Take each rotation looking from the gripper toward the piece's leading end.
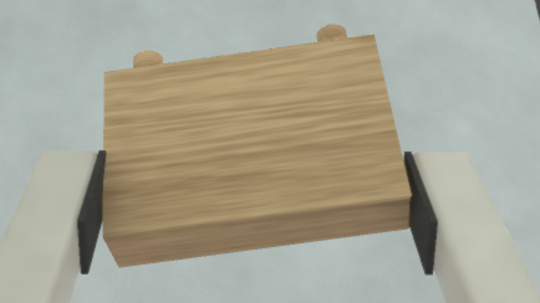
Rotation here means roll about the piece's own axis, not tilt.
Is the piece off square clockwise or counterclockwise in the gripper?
counterclockwise

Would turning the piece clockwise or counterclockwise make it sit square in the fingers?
clockwise
